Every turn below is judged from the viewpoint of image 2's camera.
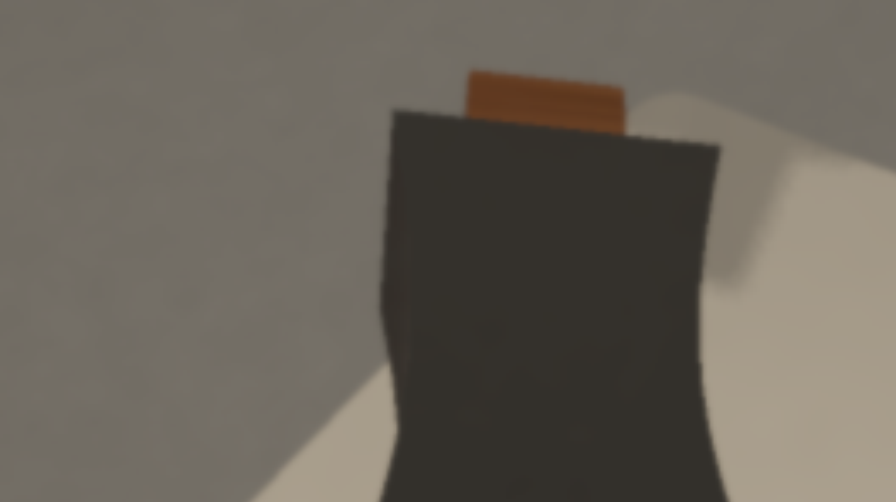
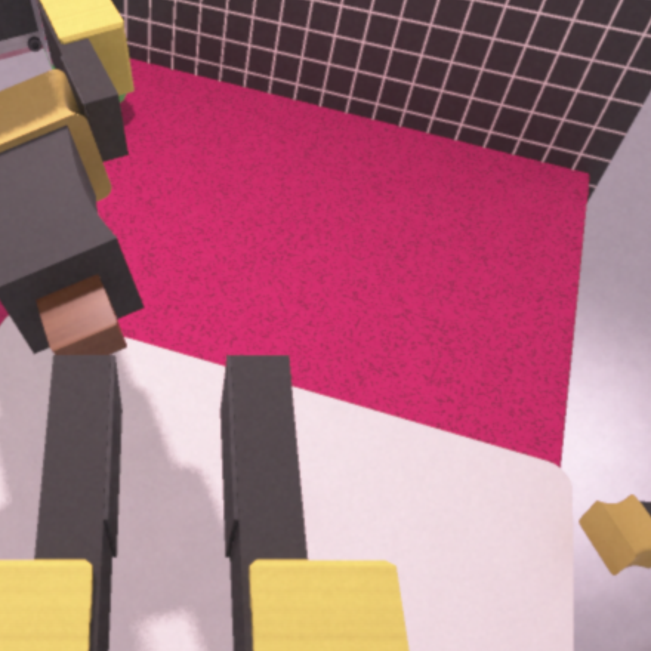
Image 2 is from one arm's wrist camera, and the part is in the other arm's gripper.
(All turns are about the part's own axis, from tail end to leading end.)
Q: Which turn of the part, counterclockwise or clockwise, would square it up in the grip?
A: clockwise

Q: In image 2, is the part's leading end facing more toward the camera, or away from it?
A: toward

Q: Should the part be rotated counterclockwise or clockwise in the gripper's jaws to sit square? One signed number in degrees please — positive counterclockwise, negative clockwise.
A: -8
